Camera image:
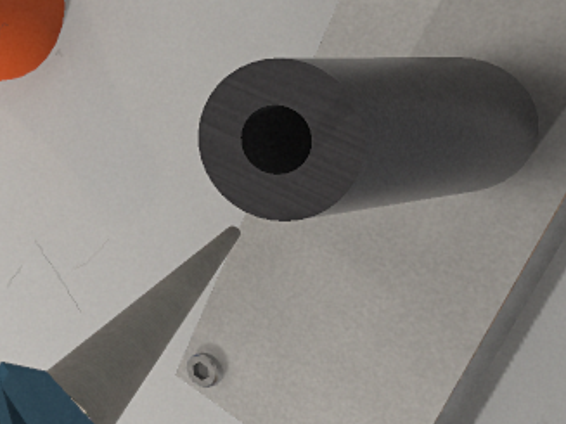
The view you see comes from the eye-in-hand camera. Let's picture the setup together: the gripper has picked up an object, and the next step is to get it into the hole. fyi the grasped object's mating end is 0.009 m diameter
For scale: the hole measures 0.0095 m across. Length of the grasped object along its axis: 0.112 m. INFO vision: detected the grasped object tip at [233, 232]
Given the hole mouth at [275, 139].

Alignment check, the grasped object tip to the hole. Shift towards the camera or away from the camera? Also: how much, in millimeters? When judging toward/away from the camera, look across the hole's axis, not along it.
towards, 4.3 mm
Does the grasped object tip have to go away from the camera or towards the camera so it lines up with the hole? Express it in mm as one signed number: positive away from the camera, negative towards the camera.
-4.3
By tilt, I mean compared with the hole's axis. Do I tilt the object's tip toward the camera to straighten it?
Yes.
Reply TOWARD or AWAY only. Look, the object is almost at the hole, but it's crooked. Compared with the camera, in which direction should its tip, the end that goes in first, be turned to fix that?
TOWARD
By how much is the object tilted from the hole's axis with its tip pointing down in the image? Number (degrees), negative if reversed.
-18
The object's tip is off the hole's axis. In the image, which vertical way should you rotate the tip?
Down
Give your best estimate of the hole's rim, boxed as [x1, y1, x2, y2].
[241, 105, 311, 174]
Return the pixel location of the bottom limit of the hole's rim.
[282, 174]
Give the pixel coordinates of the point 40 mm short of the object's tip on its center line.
[100, 376]
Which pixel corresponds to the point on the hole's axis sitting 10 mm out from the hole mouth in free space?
[232, 143]
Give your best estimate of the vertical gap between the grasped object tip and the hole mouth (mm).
6.6 mm
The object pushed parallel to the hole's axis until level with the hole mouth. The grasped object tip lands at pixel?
[261, 227]
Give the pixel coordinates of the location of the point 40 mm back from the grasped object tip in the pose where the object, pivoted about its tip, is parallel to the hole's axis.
[29, 265]
